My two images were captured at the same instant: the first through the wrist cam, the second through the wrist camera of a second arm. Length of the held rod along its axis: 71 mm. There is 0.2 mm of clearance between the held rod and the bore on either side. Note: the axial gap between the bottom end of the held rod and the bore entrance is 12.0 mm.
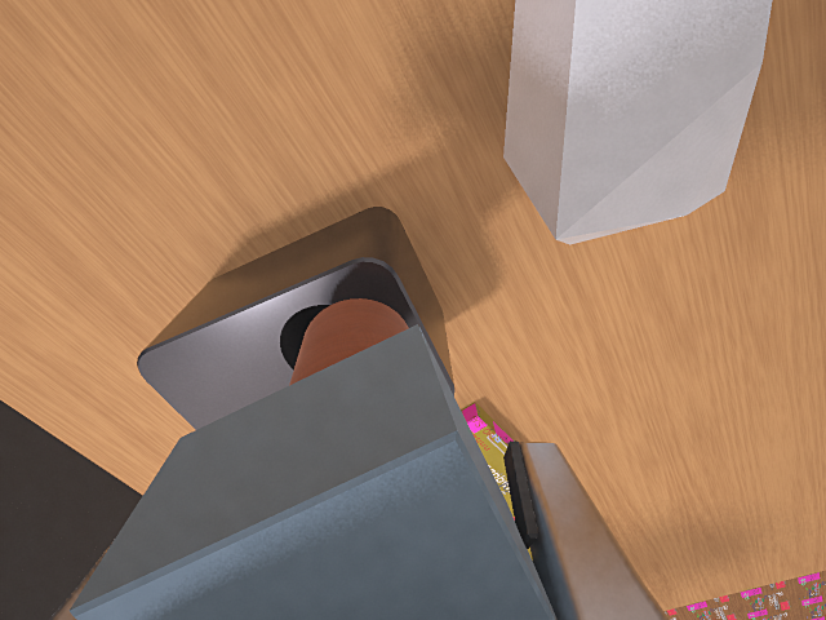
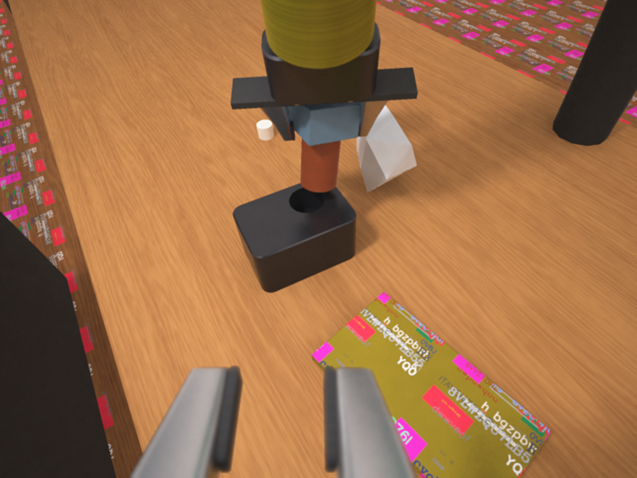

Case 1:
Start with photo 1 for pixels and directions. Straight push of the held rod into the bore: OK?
No. Tilt the held rod's tail end 4 degrees left and 11 degrees farther from the camera, pivoting on its tip. Shift the held rod 8.2 mm left and 10.0 mm farther from the camera. Then guide it straight in.
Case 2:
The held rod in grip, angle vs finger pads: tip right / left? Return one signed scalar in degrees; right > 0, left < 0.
-6
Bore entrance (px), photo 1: [330, 347]
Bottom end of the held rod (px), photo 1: [358, 350]
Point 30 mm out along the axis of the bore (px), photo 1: [309, 420]
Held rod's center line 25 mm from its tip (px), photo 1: [359, 402]
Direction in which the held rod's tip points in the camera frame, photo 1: [-0.13, -0.35, 0.93]
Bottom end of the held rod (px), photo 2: [318, 182]
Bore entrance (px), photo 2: [307, 199]
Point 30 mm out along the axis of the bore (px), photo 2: [304, 172]
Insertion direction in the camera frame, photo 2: [0.06, 0.63, 0.77]
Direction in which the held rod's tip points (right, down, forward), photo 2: [-0.05, 0.76, 0.65]
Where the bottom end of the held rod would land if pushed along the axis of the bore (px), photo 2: [319, 192]
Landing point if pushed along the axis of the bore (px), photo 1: [362, 326]
